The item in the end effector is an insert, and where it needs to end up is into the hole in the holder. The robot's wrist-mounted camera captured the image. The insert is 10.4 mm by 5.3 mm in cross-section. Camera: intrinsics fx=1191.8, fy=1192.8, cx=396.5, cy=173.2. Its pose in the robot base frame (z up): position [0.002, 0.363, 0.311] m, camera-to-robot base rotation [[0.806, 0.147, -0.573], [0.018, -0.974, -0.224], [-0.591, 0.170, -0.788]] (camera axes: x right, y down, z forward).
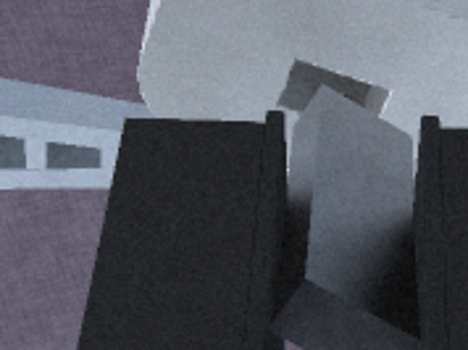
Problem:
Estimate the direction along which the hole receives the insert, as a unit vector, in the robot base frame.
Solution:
[-0.66, 0.28, -0.70]
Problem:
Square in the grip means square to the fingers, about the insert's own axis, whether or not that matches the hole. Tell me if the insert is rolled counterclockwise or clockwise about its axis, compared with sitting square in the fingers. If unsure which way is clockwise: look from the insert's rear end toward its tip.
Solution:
clockwise
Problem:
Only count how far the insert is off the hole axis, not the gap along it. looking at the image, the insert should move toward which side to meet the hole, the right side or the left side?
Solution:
the left side
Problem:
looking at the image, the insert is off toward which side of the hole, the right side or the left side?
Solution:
the right side
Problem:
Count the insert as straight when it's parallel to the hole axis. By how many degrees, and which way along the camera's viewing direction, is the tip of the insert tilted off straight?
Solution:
2° away from the camera
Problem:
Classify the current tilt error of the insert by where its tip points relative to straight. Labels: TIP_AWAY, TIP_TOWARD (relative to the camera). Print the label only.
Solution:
TIP_AWAY
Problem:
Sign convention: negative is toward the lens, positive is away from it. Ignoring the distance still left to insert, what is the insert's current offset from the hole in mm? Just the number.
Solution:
-1
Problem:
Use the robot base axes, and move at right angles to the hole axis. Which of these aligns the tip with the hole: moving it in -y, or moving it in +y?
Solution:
-y
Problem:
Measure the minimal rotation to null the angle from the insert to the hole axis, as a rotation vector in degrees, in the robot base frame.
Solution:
[2, 5, 0]
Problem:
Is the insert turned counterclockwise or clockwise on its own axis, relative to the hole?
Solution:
clockwise
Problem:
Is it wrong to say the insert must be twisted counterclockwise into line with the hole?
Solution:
No
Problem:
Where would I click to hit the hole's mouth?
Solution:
(334, 98)
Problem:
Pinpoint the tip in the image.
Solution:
(353, 130)
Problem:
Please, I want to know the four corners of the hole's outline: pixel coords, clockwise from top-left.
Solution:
(296, 60), (390, 91), (370, 135), (277, 105)
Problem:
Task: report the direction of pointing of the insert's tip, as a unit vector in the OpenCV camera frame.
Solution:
[-0.02, -0.47, 0.88]
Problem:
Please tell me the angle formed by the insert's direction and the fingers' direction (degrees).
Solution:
20
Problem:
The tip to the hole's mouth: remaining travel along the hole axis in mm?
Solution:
10 mm
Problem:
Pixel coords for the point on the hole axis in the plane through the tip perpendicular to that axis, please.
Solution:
(340, 140)
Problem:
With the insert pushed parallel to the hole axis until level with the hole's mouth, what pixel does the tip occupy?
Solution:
(346, 89)
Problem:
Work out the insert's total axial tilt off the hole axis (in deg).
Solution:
5
